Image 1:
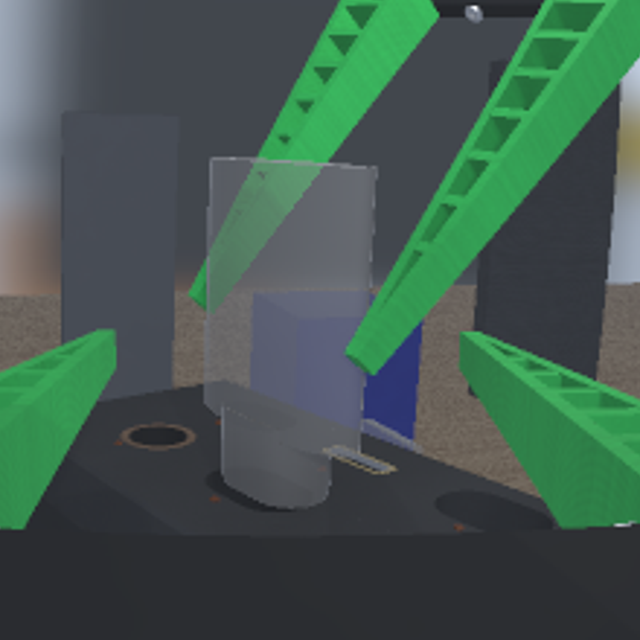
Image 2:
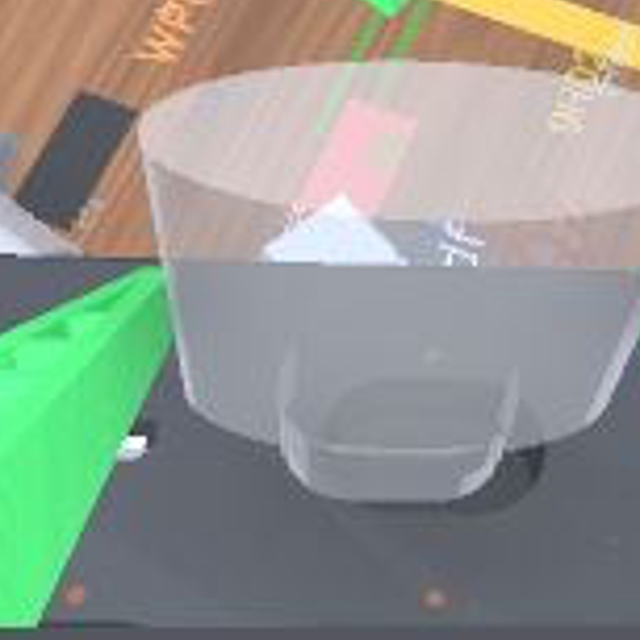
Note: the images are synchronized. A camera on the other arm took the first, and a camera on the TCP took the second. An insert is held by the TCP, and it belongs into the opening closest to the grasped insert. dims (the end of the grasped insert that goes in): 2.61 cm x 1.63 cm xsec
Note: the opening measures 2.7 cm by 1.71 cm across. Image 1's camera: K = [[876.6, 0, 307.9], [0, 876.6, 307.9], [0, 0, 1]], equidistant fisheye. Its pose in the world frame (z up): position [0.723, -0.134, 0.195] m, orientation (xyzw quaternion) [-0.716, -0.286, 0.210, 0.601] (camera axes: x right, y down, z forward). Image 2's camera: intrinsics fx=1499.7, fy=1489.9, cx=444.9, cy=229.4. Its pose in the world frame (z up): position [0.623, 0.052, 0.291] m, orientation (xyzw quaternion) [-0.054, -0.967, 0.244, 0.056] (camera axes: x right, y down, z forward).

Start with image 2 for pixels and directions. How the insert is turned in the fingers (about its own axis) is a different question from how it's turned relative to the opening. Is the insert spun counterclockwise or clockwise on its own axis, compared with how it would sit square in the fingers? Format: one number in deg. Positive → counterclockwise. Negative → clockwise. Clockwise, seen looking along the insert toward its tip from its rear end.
0

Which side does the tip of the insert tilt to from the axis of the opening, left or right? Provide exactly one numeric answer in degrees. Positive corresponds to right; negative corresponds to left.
0

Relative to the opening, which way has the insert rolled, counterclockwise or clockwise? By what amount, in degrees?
0°

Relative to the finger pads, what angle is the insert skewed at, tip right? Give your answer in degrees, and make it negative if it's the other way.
-3

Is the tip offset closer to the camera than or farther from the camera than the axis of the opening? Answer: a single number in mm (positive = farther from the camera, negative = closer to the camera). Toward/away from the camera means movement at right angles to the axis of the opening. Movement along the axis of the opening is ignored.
-1

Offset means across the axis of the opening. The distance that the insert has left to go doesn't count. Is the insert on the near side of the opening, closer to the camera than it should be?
Yes

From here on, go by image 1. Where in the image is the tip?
[273, 486]

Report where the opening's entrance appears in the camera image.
[258, 488]

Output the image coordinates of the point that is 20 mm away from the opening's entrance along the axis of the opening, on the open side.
[260, 399]

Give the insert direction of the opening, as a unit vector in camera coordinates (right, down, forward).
[-0.04, 0.98, 0.19]

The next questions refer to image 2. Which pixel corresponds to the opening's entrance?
[433, 444]

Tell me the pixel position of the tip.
[391, 437]

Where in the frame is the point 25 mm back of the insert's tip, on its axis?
[404, 352]

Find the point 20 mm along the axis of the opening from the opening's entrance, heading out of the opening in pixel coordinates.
[447, 379]

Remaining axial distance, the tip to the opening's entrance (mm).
2 mm

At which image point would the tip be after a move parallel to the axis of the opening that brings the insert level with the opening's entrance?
[390, 444]

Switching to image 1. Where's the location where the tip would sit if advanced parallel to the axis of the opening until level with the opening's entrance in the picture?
[273, 495]
